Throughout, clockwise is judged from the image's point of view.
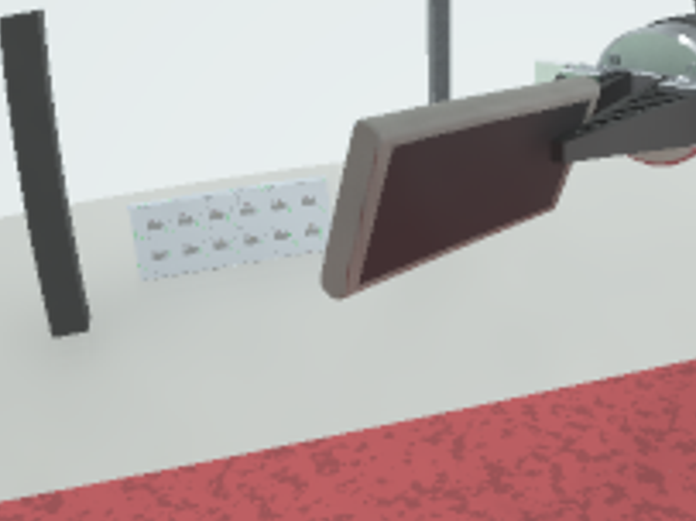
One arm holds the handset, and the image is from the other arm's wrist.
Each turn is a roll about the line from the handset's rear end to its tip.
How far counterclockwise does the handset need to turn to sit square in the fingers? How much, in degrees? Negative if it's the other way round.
19
